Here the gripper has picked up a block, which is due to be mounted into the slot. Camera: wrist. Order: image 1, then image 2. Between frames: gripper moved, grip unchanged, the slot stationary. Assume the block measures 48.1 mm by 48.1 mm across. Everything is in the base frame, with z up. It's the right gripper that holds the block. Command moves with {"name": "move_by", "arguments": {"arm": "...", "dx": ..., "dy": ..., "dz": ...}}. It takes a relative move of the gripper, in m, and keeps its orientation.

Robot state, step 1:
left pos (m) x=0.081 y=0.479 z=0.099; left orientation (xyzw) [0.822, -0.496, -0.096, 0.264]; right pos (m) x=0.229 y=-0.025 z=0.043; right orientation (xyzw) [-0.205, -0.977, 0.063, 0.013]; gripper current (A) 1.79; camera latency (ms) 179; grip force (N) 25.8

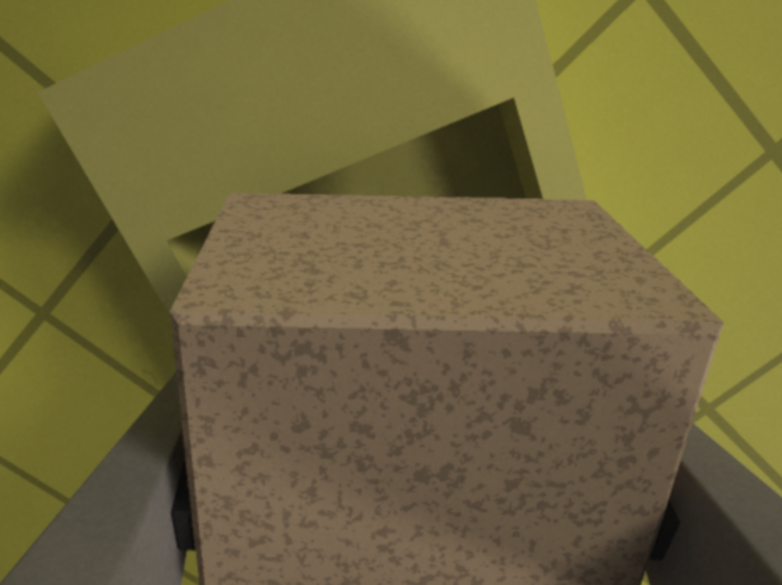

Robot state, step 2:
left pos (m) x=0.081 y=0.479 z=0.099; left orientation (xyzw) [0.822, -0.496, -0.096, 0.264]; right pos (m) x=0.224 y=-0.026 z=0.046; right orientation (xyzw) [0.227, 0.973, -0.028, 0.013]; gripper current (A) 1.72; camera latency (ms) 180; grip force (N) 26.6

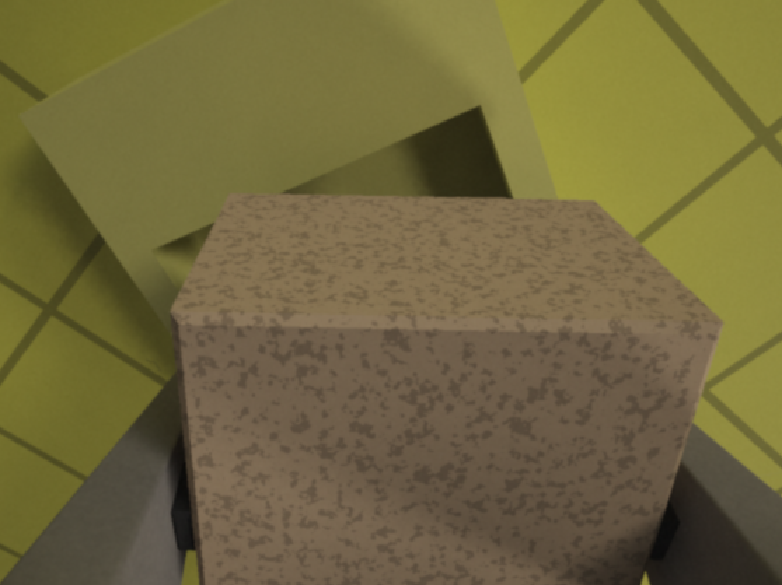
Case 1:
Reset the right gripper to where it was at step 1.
{"name": "move_by", "arguments": {"arm": "right", "dx": 0.005, "dy": 0.001, "dz": -0.003}}
